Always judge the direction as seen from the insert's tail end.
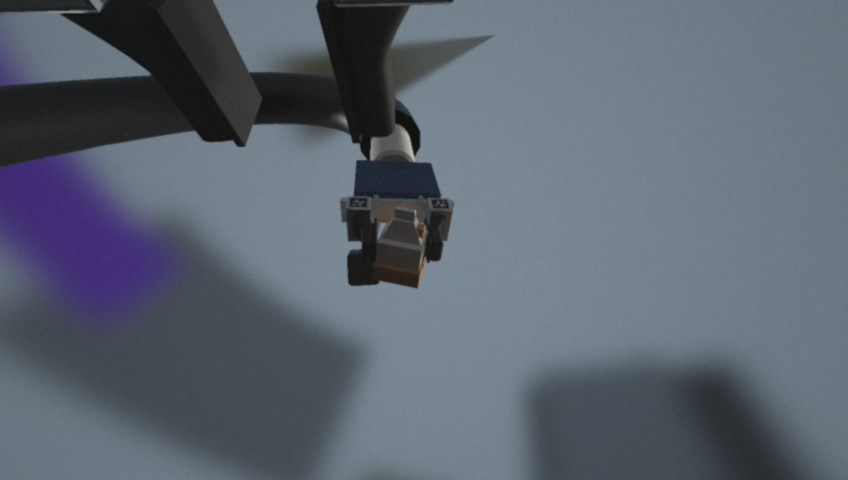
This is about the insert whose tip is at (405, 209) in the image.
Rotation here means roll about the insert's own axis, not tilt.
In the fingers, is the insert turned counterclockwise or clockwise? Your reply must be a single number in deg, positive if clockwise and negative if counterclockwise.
-17
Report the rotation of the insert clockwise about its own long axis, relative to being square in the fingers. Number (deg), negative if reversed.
-17
